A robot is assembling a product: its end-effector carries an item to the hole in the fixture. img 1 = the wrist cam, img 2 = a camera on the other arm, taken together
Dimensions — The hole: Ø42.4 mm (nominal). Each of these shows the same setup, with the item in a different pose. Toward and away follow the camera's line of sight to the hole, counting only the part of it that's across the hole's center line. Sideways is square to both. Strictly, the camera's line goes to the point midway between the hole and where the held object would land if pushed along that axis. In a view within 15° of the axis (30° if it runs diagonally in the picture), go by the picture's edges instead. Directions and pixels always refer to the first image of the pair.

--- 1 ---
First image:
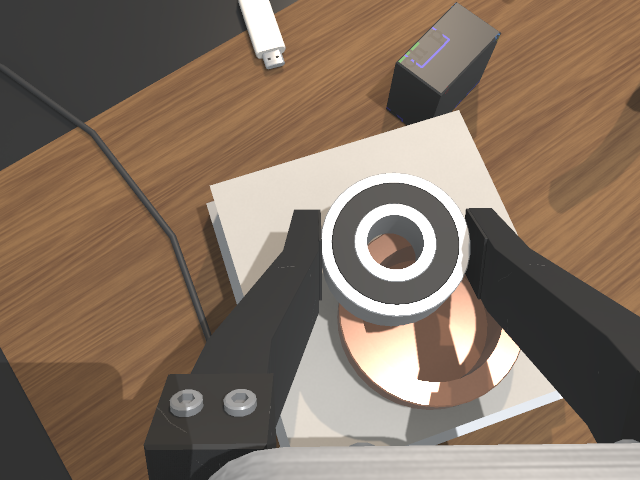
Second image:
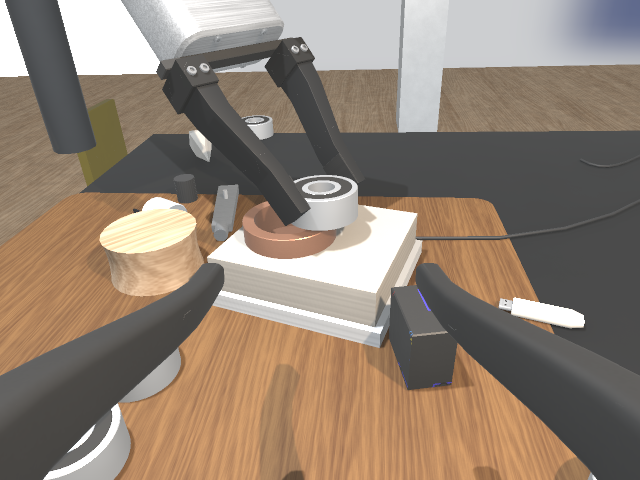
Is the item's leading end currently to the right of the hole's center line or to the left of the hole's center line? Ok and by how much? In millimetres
18.9 mm left
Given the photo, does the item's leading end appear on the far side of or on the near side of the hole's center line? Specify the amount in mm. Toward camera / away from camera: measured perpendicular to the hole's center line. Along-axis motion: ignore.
7.2 mm to the far side
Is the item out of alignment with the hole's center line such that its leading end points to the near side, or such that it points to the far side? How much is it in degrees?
3° to the far side
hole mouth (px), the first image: [432, 310]
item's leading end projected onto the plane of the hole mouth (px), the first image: [389, 259]

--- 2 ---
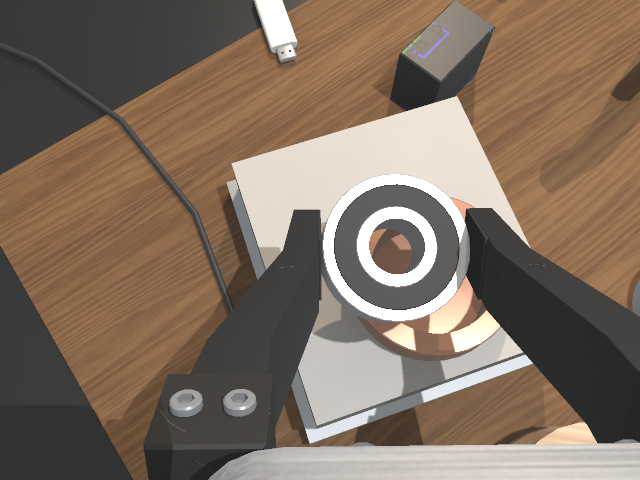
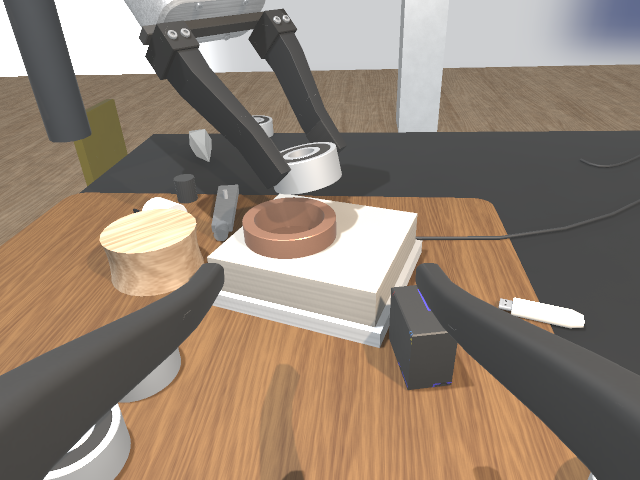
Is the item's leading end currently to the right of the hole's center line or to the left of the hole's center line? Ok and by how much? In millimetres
15.8 mm left
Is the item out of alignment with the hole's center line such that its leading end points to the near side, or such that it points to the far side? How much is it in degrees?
9° to the far side
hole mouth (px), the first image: [433, 270]
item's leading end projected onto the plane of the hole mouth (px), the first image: [380, 270]

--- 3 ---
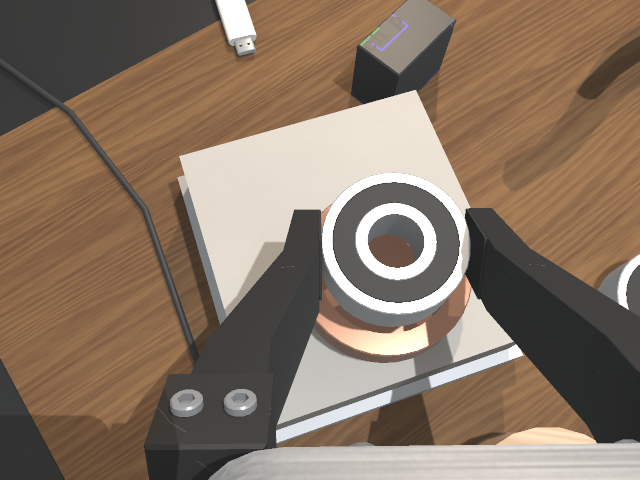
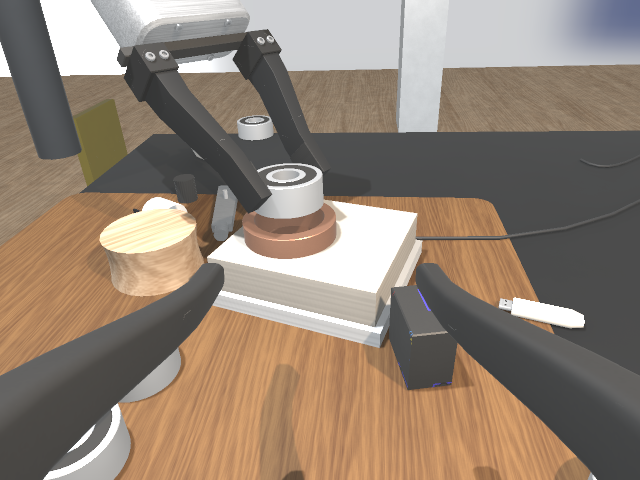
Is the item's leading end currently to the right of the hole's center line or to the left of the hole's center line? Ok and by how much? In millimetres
0.0 mm
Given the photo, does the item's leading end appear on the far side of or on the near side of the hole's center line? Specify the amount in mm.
0.0 mm
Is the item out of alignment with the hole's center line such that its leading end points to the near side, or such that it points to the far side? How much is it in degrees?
2° to the far side
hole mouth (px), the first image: [385, 268]
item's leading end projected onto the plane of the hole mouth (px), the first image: [385, 268]

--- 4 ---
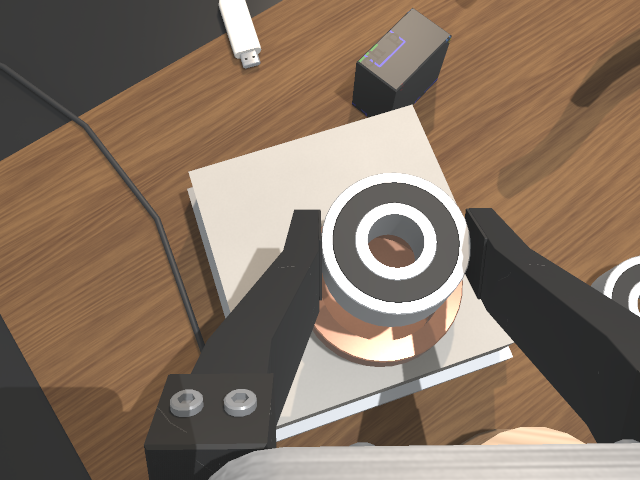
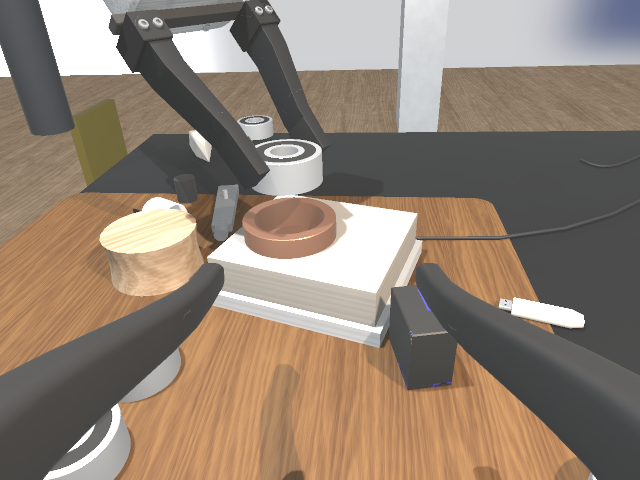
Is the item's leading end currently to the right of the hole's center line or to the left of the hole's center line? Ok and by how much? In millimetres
0.0 mm
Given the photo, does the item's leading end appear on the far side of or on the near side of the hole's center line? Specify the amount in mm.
0.0 mm
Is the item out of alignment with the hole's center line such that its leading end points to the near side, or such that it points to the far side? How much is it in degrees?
0°
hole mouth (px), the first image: [381, 279]
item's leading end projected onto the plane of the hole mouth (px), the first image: [381, 279]

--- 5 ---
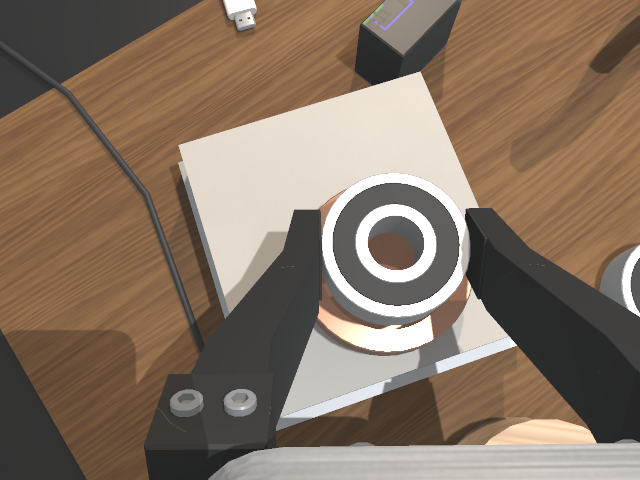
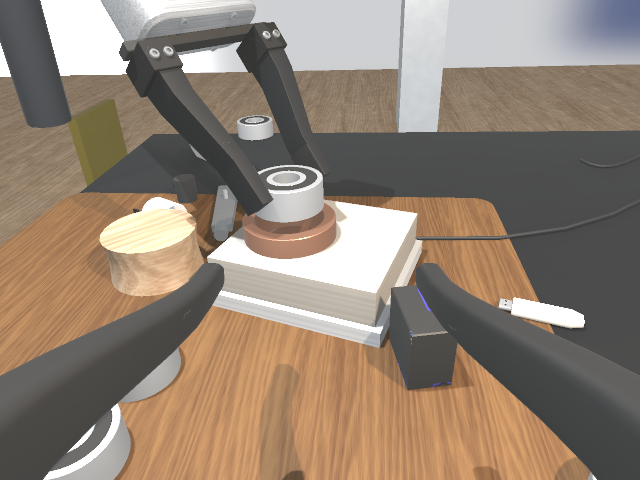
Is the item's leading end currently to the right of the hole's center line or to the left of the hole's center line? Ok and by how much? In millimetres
0.0 mm
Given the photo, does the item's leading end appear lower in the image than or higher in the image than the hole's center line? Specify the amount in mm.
0.1 mm higher
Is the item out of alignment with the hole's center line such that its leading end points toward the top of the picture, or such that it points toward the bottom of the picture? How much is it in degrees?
0°
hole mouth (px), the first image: [386, 263]
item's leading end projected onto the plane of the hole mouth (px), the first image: [385, 262]

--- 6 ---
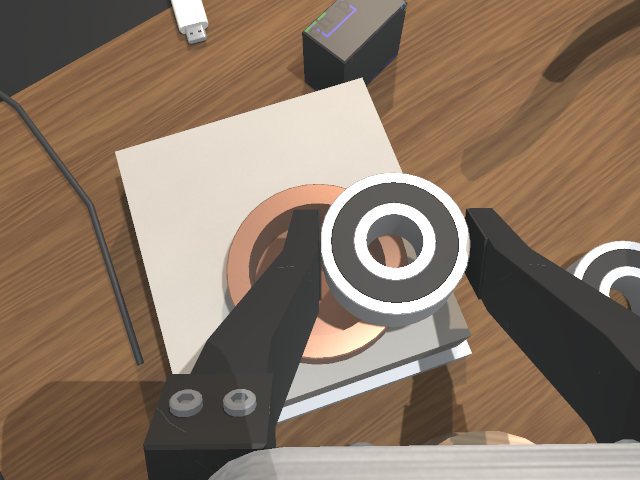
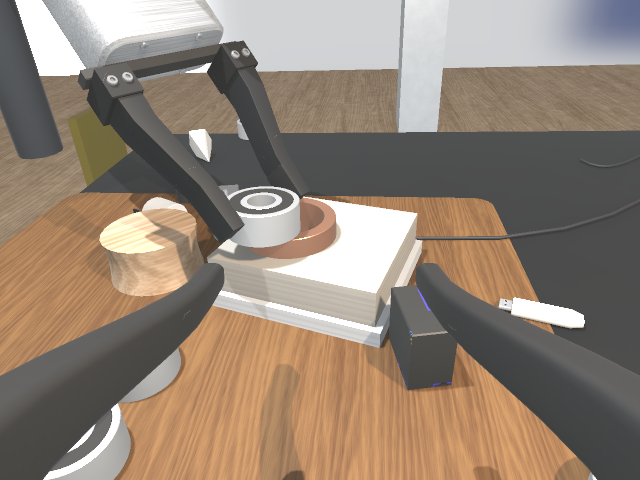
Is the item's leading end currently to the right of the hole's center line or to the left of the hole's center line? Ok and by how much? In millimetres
21.8 mm right
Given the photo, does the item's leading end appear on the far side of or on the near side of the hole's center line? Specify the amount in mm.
5.7 mm to the far side
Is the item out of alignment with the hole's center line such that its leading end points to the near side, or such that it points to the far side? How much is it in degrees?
0°
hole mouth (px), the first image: [317, 267]
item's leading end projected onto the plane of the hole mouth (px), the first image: [389, 260]
